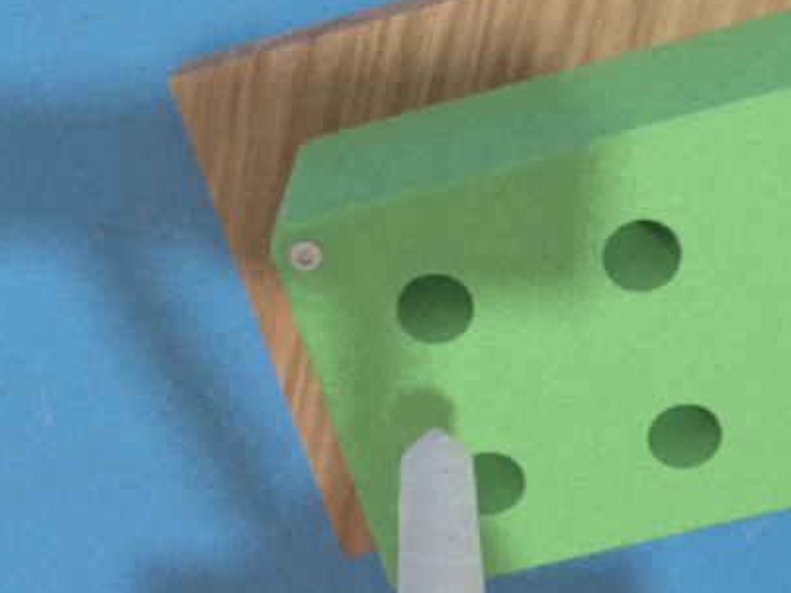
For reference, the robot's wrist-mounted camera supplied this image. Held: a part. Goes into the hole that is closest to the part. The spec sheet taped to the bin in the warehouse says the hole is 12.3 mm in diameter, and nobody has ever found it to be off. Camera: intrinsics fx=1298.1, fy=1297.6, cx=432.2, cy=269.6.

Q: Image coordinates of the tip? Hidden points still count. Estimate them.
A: x=435, y=436
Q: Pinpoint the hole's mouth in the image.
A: x=435, y=309
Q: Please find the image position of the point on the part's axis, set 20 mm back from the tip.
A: x=438, y=516
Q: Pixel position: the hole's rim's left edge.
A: x=396, y=309
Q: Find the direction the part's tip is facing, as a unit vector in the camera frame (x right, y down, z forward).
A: [-0.01, -0.38, 0.93]
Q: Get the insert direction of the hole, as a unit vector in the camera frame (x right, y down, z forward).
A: [0.00, -0.39, 0.92]
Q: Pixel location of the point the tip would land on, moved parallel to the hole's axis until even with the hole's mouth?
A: x=435, y=334
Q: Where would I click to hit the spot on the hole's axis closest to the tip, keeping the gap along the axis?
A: x=435, y=407
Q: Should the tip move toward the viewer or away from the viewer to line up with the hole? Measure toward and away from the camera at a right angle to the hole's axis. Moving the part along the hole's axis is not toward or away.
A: Toward
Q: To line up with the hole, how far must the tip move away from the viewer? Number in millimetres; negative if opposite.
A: -4.5
